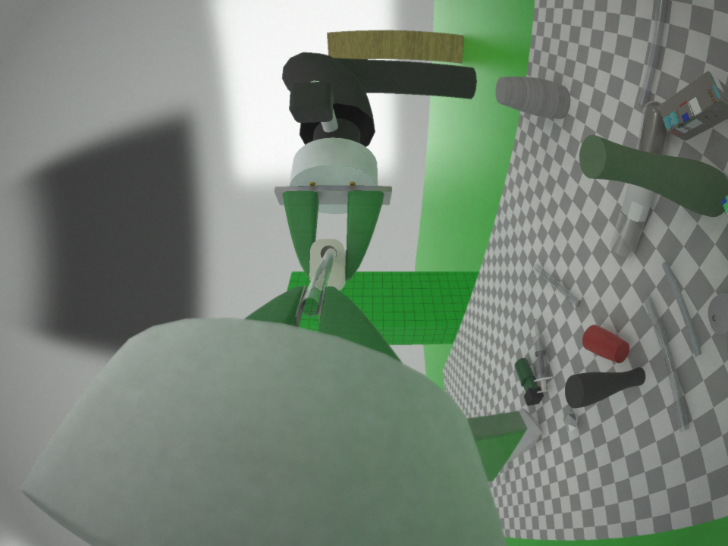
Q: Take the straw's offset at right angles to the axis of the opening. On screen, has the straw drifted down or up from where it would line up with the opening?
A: Down
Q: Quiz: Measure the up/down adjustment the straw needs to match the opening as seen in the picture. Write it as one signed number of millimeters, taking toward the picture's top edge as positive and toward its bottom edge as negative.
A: +1.2 mm
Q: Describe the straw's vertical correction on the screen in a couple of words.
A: Move it up
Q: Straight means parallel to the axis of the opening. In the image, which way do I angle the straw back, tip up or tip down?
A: Tip down
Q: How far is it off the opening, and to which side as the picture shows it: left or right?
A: 1.9 mm to the right
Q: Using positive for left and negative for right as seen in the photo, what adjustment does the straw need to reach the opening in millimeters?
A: +1.9 mm
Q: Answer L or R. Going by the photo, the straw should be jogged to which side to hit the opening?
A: L
